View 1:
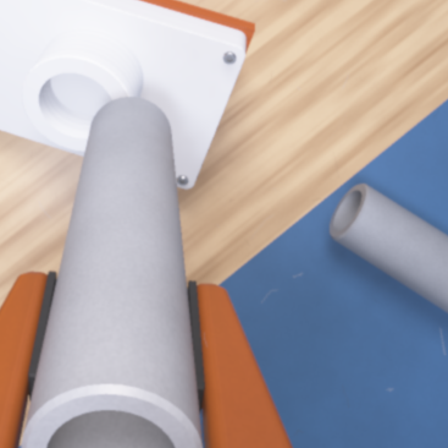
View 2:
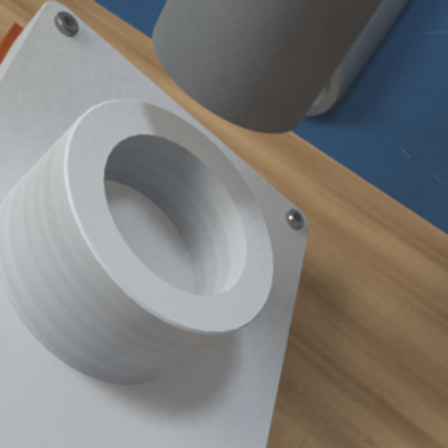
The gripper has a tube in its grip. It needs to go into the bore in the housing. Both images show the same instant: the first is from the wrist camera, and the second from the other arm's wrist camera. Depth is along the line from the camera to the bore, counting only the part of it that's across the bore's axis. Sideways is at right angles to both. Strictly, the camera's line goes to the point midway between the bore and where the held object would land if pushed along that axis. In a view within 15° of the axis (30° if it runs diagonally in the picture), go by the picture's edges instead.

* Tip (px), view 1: (130, 135)
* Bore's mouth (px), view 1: (76, 106)
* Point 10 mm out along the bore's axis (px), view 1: (68, 122)
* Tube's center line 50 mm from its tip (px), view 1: (125, 217)
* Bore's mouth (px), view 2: (179, 213)
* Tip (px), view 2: (230, 72)
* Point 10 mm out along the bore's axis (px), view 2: (217, 183)
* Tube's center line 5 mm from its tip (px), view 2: (244, 48)
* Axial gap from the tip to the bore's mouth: 12.1 mm
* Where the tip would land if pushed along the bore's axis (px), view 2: (186, 112)
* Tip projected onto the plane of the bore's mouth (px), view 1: (136, 114)
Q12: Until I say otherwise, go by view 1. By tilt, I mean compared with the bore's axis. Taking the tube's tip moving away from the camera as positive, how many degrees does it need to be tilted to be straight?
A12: -15°
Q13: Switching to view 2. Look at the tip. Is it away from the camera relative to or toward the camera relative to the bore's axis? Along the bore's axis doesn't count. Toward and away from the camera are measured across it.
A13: Away
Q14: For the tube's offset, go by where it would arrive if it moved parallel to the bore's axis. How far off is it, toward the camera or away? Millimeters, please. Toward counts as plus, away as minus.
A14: -20.0 mm
